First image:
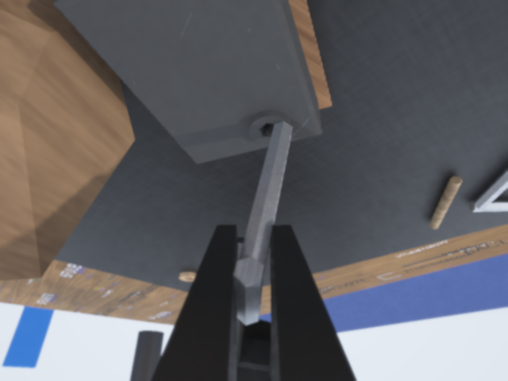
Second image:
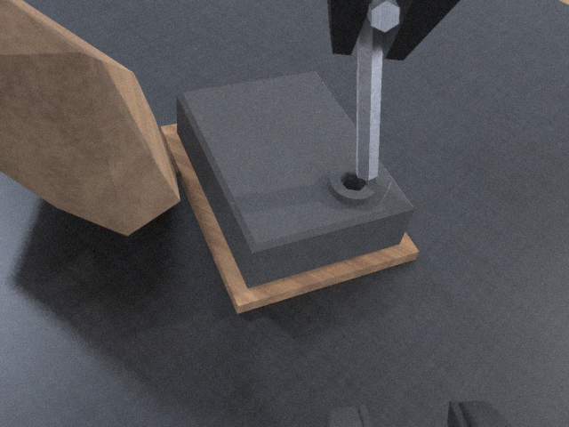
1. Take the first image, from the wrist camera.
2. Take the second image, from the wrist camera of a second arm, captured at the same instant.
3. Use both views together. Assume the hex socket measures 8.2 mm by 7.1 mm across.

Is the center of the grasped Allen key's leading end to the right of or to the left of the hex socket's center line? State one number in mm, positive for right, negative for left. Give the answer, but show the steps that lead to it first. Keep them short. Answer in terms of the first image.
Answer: Tip at (283, 128), hex socket at (270, 131)
Gap along the axis ≈ 0.9 mm
Pushed straight in, it lands at (283, 126)
Its miss has a component of 12.8 px right
Scale that way ≈ 2.74 px/mm
Offset = 12.8 / 2.74 = 4.7 mm
=> 4.7
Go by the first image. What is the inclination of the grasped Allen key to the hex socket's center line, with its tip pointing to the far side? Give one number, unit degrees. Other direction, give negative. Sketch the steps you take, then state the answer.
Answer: If it were straight, the grasped Allen key would be seen about 47° from end-on
It's seen about 37° from end-on
Its rear end leans 47 - 37 = 10° to the near side, so its tip points to the far side
=> 10
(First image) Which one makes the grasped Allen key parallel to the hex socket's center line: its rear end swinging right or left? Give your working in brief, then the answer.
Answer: Tip at (283, 128)
50 mm back along its center line: (256, 243)
If it were straight, that would be at (288, 262)
The difference has a component of 31.0 px left
At about 3.71 px/mm, that's 31.0 / 3.71 = 8.4 mm
Its rear end leans asin(8.4 / 50) = 10° that way, so its tip points right
=> right
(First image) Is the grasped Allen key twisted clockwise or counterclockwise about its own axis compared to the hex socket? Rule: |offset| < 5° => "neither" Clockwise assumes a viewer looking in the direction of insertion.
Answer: clockwise
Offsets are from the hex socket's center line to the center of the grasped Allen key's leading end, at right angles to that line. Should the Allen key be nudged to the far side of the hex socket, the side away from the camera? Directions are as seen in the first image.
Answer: Yes
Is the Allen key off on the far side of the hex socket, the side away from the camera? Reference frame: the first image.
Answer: No
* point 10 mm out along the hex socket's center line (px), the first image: (270, 152)
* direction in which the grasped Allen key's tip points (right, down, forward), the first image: [0.20, -0.72, 0.66]
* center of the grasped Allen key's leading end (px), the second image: (366, 174)
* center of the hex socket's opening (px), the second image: (353, 181)
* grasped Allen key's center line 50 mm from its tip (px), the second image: (370, 23)
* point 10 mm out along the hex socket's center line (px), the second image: (360, 158)
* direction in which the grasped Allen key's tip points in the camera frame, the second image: [0.06, 0.78, 0.63]
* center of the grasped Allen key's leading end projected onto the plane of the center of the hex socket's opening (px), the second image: (366, 176)
